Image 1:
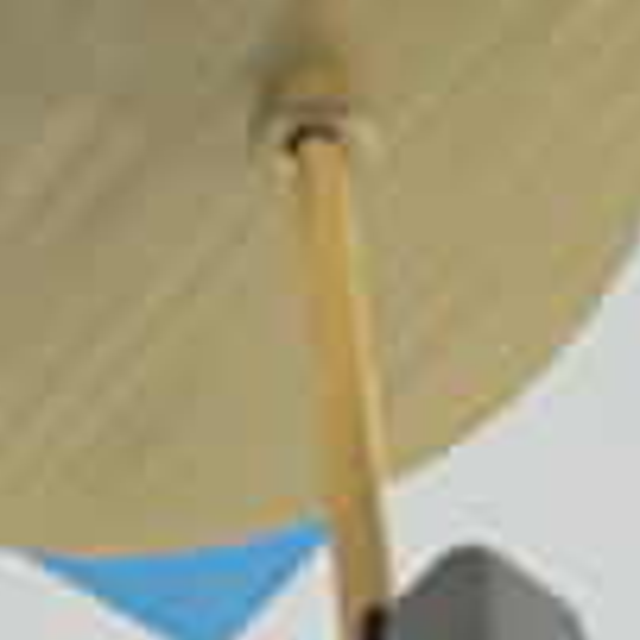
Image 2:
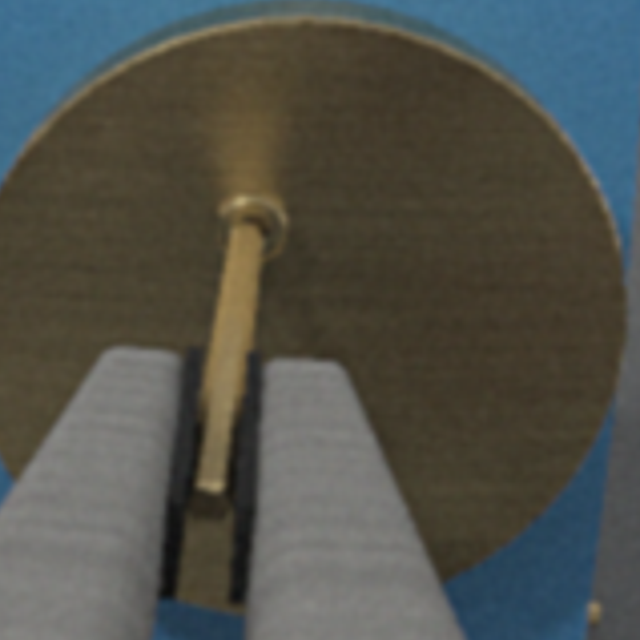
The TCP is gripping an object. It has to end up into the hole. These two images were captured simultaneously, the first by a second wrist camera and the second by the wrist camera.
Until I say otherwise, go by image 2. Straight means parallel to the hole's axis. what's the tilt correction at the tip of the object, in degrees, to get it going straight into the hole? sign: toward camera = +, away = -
+3°
